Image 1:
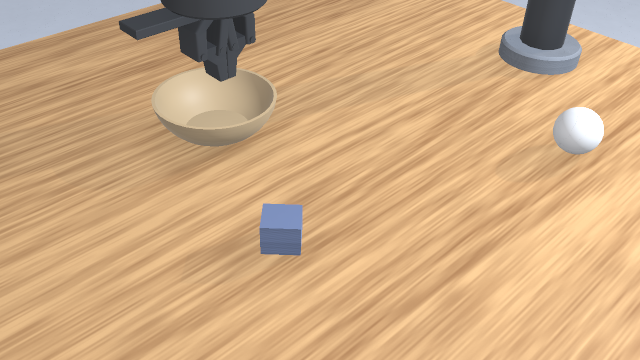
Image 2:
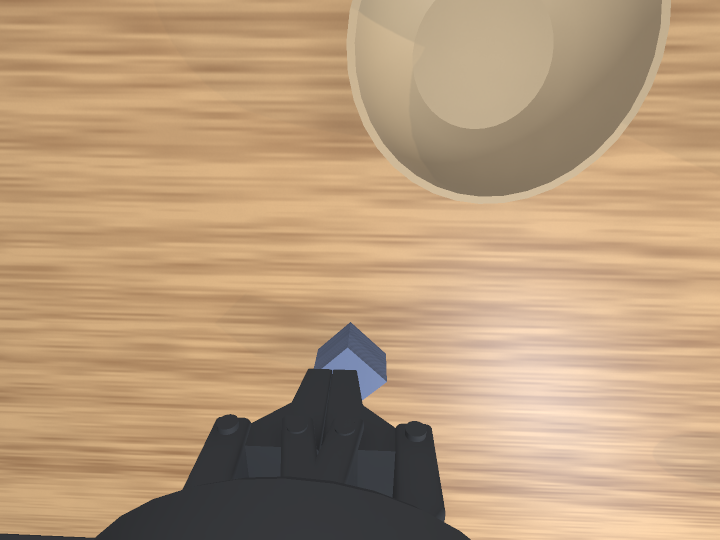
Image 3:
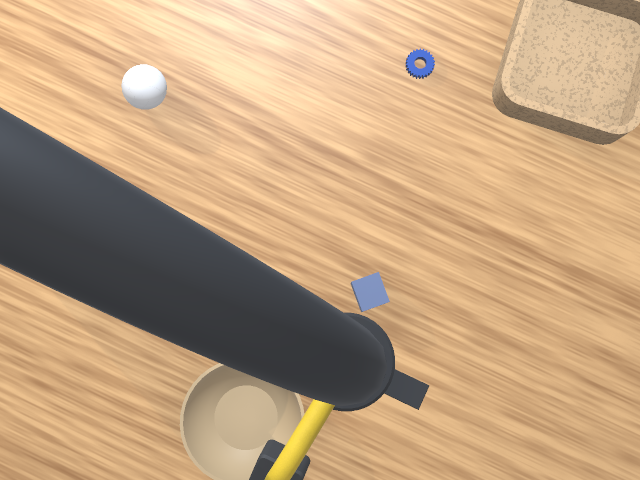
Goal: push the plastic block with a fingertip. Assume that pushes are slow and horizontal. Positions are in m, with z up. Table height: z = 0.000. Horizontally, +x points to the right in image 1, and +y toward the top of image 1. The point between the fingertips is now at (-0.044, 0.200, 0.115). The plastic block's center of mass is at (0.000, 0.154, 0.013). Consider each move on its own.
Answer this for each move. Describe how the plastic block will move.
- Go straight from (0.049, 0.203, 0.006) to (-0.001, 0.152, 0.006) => It slides, and turns clockwise by about 20° (seen from above).
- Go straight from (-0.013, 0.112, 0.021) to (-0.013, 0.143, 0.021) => It slides, and turns clockwise by about 35° (seen from above).
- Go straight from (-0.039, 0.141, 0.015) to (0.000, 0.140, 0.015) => It slides, and turns counterclockwise by about 50° (seen from above).
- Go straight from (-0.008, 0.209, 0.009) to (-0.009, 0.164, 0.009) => It slides, and turns counterclockwise by about 45° (seen from above).
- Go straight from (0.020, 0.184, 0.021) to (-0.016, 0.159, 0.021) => It slides, and turns counterclockwise by about 25° (seen from above).
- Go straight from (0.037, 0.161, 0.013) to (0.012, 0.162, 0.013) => It slides, and turns counterclockwise by about 25° (seen from above).
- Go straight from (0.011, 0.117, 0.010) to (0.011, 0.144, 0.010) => It slides, and turns counterclockwise by about 45° (seen from above).
